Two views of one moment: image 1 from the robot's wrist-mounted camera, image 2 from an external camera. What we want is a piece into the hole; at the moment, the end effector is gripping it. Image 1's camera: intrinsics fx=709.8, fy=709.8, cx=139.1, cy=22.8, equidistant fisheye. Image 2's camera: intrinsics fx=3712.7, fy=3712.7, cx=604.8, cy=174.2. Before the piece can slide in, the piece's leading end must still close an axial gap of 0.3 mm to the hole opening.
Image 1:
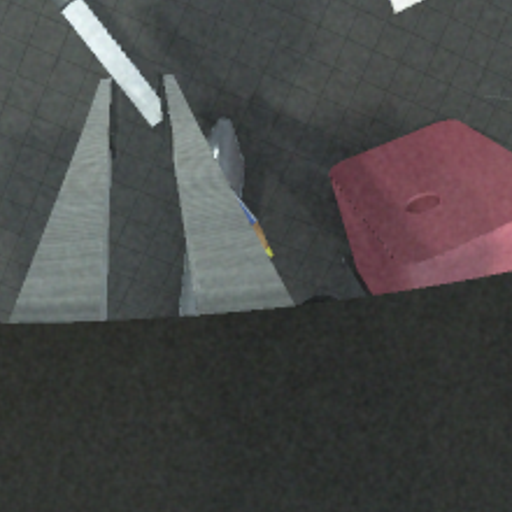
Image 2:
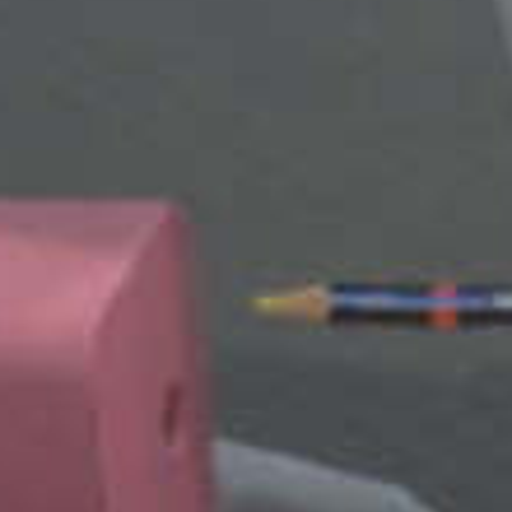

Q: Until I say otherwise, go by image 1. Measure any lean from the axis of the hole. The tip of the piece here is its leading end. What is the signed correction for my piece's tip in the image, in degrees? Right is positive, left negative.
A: -20°

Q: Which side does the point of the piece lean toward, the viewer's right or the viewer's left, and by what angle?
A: The viewer's right, 20°

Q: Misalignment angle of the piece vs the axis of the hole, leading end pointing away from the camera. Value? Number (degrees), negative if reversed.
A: -6

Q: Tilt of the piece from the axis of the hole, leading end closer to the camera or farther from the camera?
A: closer

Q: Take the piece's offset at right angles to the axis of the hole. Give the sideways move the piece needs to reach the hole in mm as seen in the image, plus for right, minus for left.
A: +43.8 mm

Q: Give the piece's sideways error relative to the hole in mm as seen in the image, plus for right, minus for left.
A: -43.8 mm
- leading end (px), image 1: (272, 256)
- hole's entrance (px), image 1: (422, 202)
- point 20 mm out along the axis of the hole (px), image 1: (406, 137)
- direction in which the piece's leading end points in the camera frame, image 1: [0.62, 0.78, -0.06]
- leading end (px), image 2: (254, 304)
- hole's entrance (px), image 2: (174, 418)
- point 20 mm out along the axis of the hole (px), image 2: (311, 421)
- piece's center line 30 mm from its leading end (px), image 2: (448, 306)
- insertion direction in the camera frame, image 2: [-0.99, -0.01, 0.17]
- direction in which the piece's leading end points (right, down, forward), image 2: [-0.98, -0.02, -0.19]
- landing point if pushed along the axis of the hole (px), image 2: (252, 304)
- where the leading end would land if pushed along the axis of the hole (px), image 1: (272, 256)
